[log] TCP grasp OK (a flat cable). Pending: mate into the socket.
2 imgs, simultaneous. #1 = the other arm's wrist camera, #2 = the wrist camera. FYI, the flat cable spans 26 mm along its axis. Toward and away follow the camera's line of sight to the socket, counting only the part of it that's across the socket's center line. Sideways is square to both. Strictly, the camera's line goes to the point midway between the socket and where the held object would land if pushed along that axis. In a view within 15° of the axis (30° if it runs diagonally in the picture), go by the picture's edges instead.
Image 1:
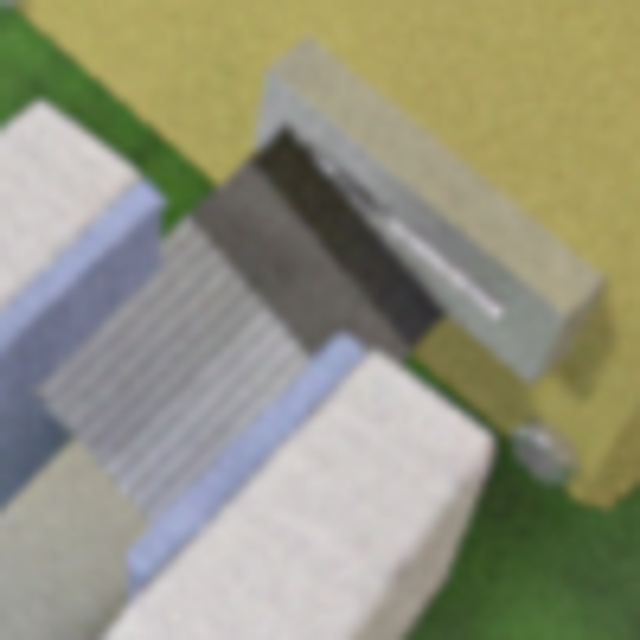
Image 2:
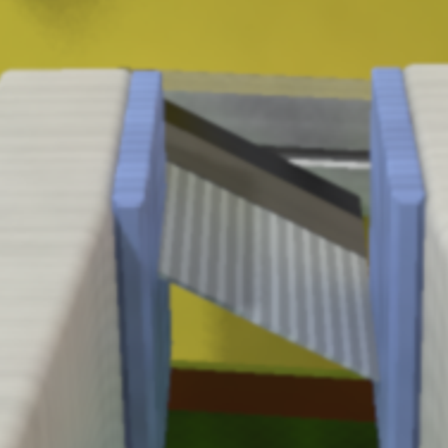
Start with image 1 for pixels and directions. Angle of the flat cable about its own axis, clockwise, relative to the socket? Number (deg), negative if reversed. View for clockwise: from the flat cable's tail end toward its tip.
28
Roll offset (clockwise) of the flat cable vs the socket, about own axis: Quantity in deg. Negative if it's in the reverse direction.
28
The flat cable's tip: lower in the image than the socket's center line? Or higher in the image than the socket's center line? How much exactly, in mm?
Higher, 1.8 mm
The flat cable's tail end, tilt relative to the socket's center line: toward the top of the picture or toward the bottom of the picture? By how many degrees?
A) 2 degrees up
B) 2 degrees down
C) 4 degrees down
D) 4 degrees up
C
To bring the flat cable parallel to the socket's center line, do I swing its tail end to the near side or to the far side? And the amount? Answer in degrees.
0 degrees
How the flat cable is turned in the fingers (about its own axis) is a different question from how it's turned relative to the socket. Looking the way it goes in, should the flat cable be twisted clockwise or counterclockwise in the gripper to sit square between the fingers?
It should be twisted counterclockwise in the gripper.
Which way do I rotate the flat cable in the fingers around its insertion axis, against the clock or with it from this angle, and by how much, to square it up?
Against the clock, 30°
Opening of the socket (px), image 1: [399, 225]
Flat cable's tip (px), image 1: [366, 219]
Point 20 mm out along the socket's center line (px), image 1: [190, 405]
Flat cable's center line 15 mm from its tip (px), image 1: [221, 365]
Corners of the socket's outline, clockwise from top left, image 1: [306, 141], [499, 305], [496, 312], [304, 150]
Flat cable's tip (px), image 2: [259, 150]
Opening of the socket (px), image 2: [280, 154]
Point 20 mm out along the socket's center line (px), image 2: [263, 276]
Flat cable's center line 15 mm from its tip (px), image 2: [260, 243]
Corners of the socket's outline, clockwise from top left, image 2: [167, 142], [396, 153], [395, 166], [167, 154]
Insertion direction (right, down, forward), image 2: [0.10, -0.37, 0.92]
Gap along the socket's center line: 1.9 mm
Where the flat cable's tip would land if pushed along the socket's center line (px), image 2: [261, 140]
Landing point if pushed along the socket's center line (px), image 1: [385, 203]
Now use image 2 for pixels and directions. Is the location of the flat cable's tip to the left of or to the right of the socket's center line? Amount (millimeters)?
Left, 1.6 mm
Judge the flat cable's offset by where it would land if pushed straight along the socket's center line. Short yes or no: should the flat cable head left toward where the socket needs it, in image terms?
No
